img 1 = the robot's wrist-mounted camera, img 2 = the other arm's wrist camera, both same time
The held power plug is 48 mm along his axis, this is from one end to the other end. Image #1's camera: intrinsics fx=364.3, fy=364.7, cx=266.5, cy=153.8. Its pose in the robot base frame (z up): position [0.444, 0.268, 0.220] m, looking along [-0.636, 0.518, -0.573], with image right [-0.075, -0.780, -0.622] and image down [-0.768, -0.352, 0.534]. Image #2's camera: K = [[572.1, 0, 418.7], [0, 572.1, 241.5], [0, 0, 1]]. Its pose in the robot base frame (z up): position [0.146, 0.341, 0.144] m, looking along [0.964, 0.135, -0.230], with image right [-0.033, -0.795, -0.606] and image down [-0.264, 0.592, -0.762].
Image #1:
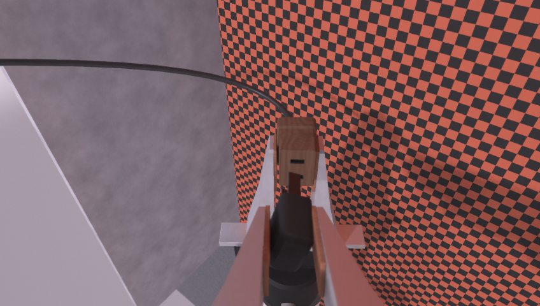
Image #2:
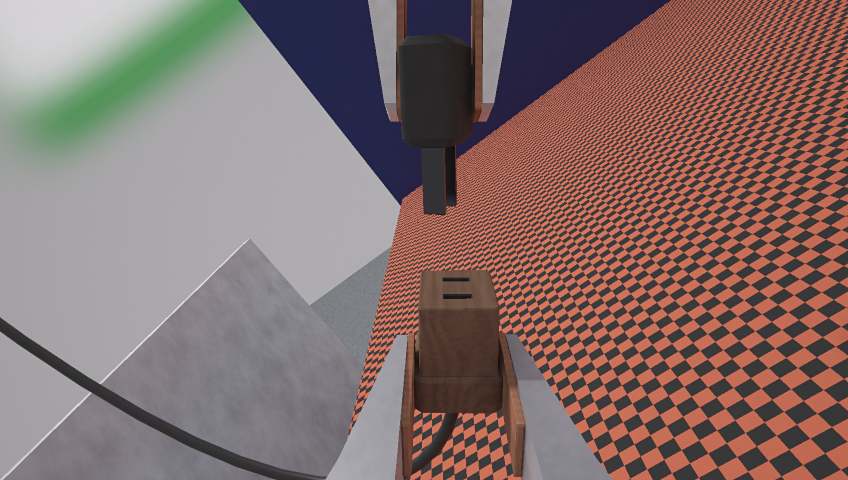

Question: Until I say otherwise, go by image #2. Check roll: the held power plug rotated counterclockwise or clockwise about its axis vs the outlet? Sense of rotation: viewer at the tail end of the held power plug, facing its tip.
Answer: Clockwise

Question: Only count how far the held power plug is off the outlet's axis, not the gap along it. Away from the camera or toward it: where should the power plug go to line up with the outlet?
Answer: Toward it

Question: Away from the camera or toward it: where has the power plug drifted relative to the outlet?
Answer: Away from it

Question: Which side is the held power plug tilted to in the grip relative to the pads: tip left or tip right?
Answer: Right

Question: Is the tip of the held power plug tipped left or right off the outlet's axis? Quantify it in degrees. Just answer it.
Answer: 1° right

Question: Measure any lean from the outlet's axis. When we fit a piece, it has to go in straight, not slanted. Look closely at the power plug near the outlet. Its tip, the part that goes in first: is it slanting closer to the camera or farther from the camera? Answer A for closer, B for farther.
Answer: A

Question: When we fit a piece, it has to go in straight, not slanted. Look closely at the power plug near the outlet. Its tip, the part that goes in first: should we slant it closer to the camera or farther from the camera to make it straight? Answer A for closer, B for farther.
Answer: B

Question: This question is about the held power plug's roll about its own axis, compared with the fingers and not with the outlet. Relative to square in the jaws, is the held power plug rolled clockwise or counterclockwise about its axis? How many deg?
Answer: 16° clockwise
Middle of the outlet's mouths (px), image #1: [297, 169]
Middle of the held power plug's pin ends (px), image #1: [290, 182]
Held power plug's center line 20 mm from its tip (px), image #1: [290, 210]
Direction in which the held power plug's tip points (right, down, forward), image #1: [0.06, -0.62, 0.78]
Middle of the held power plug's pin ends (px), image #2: [440, 210]
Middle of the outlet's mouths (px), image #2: [456, 287]
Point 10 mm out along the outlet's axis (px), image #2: [457, 254]
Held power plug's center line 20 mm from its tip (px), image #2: [439, 140]
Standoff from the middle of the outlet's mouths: 20.2 mm
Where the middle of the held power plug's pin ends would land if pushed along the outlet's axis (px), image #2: [441, 274]
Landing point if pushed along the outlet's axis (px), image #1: [290, 156]
